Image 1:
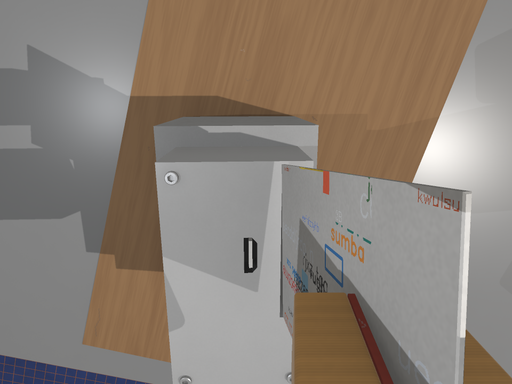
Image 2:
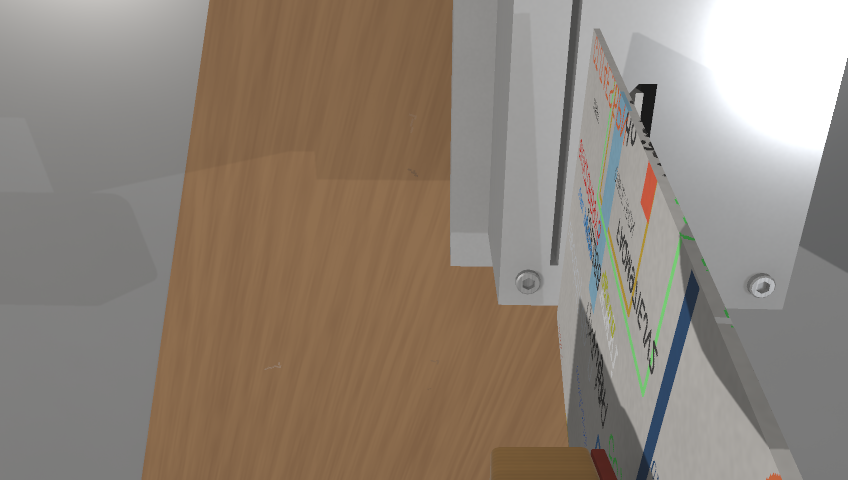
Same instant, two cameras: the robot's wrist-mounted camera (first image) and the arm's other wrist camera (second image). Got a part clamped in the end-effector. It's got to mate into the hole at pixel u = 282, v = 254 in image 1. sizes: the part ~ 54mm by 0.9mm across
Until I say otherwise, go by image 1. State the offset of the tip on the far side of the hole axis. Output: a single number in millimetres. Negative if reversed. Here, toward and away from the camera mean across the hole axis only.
-9.2
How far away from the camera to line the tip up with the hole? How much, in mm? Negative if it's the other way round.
9.2
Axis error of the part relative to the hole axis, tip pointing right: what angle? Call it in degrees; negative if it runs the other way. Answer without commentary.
-7
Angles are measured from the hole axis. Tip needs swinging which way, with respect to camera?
Toward the camera.
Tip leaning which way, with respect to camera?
Away from the camera.
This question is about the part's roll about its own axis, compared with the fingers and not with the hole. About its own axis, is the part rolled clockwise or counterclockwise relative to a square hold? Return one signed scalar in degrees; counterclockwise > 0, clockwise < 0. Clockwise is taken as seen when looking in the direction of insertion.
1
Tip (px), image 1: x=283, y=241
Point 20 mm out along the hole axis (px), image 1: x=289, y=282
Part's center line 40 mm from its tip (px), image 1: x=317, y=285
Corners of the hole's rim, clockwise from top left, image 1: x=281, y=187, x=286, y=187, x=283, y=315, x=279, y=315
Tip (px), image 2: x=575, y=190
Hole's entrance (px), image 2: x=566, y=125
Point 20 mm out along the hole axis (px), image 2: x=589, y=156
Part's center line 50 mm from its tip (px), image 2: x=614, y=414
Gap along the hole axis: 8.4 mm
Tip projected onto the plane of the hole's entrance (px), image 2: x=566, y=176
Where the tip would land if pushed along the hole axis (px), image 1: x=280, y=232
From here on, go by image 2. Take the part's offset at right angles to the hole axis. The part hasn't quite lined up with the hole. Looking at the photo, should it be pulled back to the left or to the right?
It should be pulled back to the left.
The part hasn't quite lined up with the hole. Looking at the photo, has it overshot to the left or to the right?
It has overshot to the right.
